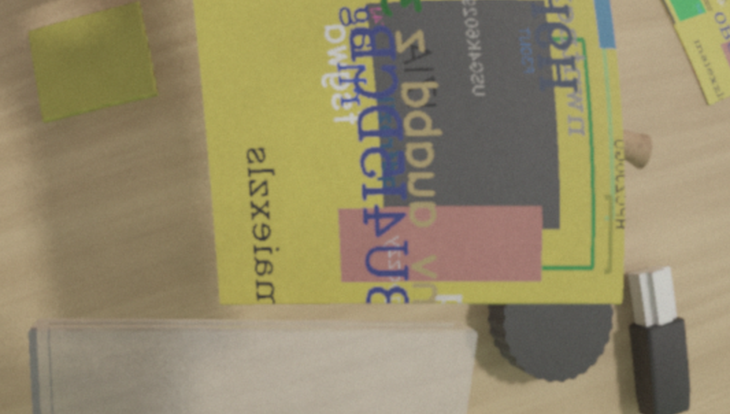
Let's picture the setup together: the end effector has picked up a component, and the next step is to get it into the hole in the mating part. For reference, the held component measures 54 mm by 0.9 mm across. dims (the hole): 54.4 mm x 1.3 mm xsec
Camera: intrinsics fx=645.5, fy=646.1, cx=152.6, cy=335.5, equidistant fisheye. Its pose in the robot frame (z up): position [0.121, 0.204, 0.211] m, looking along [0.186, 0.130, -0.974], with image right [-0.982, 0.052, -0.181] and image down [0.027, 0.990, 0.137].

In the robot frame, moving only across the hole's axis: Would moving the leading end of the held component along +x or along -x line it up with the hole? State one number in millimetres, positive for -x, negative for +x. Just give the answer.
-20.8

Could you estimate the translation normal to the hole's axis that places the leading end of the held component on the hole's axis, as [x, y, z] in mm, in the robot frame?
[20.8, -1.5, 0.0]

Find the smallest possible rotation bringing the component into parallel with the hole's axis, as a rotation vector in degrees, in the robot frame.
[1, -1, -5]

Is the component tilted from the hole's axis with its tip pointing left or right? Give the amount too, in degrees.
right, 5.1 degrees

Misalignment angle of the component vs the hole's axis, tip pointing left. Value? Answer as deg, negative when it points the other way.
-5.1

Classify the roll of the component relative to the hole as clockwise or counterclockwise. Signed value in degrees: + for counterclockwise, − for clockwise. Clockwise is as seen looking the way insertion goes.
-19.8

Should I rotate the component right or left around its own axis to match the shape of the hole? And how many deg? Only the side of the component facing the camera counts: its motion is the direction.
right, 19.8 degrees

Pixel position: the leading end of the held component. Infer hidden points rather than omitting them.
[423, 303]

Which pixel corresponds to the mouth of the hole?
[261, 323]

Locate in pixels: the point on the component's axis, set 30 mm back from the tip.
[411, 63]

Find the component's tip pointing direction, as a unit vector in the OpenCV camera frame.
[0.09, 0.97, 0.24]

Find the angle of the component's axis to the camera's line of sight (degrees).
77.8 degrees

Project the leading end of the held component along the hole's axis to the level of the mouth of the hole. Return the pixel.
[421, 331]
